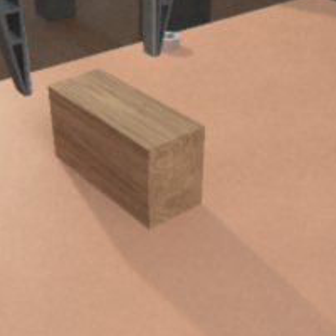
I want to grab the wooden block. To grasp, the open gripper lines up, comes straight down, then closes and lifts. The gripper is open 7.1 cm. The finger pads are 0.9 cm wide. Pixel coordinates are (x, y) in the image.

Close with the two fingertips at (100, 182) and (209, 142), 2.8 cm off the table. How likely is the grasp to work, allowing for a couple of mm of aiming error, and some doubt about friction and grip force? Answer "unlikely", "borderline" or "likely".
likely
